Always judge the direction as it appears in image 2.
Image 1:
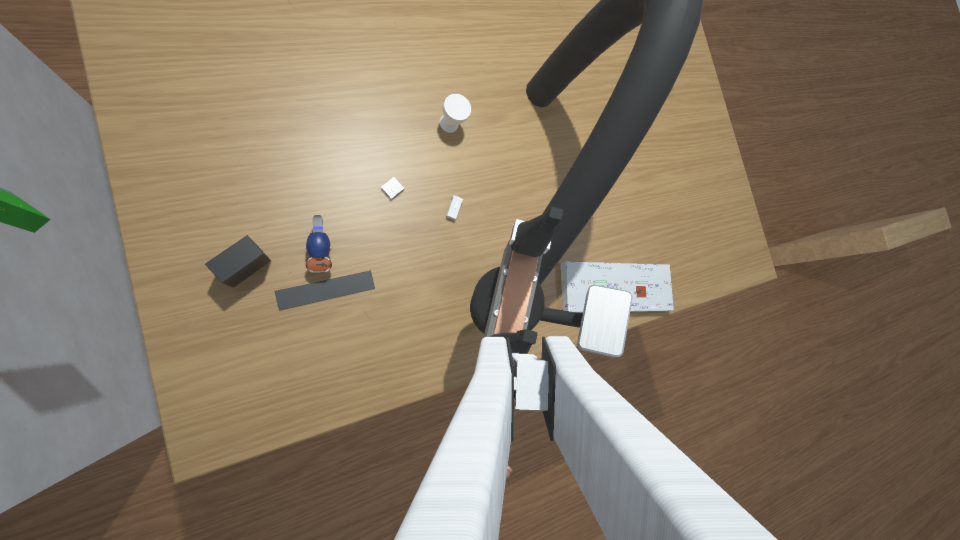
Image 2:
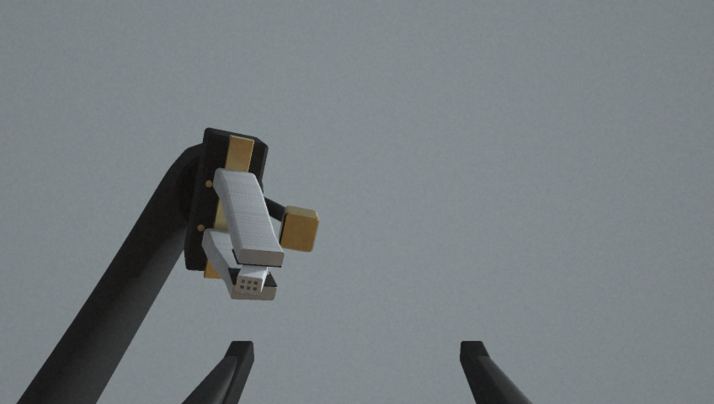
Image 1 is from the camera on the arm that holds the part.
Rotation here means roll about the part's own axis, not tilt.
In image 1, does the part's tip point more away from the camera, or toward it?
Away
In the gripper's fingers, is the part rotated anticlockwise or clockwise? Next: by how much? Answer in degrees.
Anticlockwise, 3°
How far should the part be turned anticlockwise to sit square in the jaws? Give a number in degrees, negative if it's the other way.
-3
